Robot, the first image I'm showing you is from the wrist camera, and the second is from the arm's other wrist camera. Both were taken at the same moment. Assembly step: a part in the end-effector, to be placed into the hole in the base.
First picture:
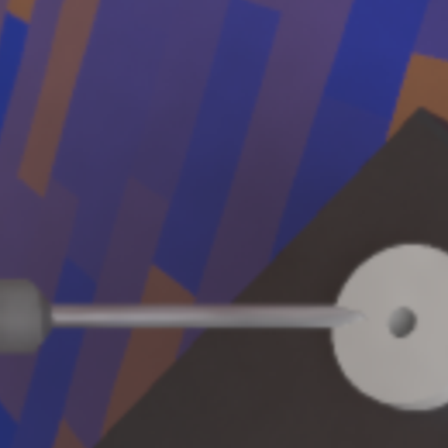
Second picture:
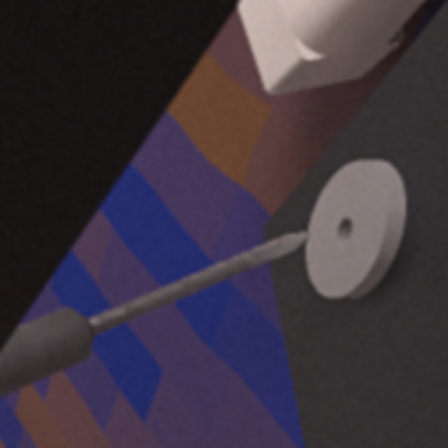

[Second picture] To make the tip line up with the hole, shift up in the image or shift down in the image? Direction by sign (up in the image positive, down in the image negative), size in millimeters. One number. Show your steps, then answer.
Tip at (311, 233), hole at (344, 230)
Gap along the axis ≈ 3.9 mm
Pushed straight in, it lands at (348, 234)
Its miss has a component of 3.6 px down in the image
Scale that way ≈ 10.08 px/mm
Offset = 3.6 / 10.08 = 0.4 mm
So: +0.4

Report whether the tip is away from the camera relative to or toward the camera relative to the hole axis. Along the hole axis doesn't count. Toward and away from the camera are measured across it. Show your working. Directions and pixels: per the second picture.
The second picture: tip at (311, 233), hole at (344, 230)
The first picture: tip at (366, 316), hole at (401, 322)
Let g be the gap along the axis, d the offset away from the second picture's camera, and s the offset downward in the second picture
s ≈ 0.4 mm
In the second picture it looks 3.0 mm out along the axis: 0.86 g + 0.5 d = 3.0
In the first picture it looks 0.9 mm across the axis (down is positive): -0.88 d + 0.48 s = 0.9
Solving: g = 4.0 mm, d = -0.8 mm
So: toward

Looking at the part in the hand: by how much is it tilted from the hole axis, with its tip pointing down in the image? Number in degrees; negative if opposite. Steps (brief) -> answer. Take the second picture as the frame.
Tip at (311, 233)
30 mm back along its center line: (68, 336)
If it were straight, that would be at (27, 229)
The difference has a component of 103.6 px down in the image
At about 10.0 px/mm, that's 103.6 / 10.0 = 10.4 mm
Its rear end leans asin(10.4 / 30) = 20° that way, so its tip points up in the image
So: -20

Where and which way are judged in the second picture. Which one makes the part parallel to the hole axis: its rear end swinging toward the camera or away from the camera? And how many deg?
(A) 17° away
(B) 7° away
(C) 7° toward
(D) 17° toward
A
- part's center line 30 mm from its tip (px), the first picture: (23, 316)
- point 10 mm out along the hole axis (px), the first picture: (317, 282)
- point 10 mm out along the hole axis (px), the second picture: (250, 229)
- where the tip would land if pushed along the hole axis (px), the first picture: (398, 331)

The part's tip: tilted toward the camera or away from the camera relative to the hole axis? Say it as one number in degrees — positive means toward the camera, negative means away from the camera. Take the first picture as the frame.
+11
